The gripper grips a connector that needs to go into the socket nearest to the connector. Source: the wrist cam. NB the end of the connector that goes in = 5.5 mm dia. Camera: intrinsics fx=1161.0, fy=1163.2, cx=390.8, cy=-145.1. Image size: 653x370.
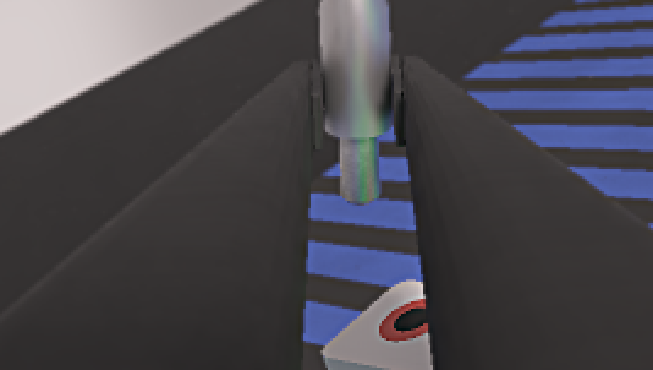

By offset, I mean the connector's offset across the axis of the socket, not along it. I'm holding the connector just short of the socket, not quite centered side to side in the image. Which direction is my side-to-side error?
Leftward.

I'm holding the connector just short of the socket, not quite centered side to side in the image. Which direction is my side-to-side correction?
Rightward.

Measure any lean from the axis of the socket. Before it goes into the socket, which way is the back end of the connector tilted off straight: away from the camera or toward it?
The back end is tilted 5.8° toward the camera.

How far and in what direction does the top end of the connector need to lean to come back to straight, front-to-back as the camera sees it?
5.8° away from the camera

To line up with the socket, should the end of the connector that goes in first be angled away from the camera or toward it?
toward

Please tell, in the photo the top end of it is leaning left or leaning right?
right

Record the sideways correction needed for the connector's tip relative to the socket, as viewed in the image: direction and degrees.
Right, 16.5°
